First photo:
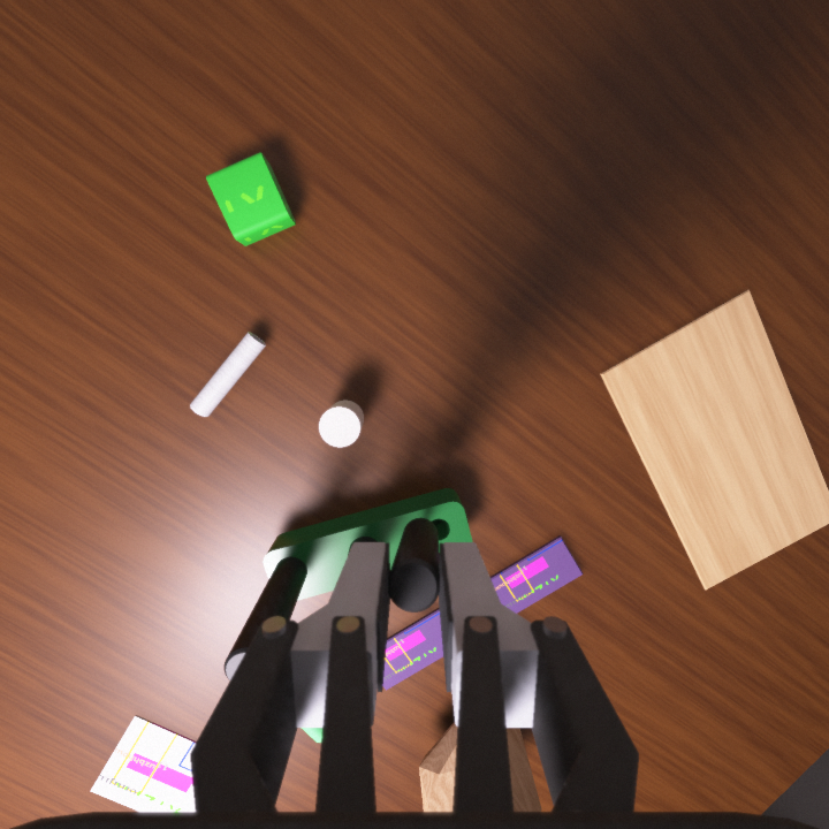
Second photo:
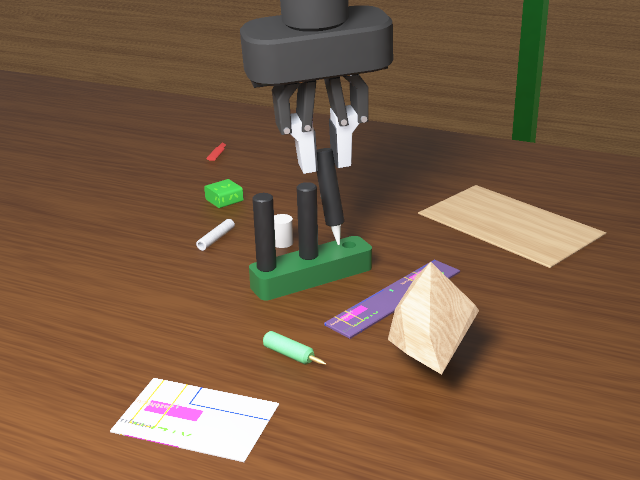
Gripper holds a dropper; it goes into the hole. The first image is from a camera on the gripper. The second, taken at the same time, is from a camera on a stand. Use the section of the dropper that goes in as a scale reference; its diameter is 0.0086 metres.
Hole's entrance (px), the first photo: [438, 529]
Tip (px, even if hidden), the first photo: [422, 526]
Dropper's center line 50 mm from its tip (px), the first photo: [417, 559]
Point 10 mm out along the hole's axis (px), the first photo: [440, 540]
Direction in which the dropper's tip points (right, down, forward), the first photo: [0.05, 0.06, 1.00]
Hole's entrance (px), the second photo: [349, 244]
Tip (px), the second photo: [338, 244]
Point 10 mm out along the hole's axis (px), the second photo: [349, 233]
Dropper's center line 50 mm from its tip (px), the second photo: [328, 181]
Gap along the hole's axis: 0.4 mm
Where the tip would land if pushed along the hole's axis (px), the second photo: [338, 244]
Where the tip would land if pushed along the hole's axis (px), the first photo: [422, 525]
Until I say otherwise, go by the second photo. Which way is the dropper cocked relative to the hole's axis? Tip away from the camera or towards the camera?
Towards
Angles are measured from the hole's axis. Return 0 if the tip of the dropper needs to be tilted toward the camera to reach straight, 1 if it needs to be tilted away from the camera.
1
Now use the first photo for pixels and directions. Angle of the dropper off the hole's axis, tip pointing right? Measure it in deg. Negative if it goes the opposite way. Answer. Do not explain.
3.2
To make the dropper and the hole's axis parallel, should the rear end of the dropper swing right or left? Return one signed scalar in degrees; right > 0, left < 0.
3.2
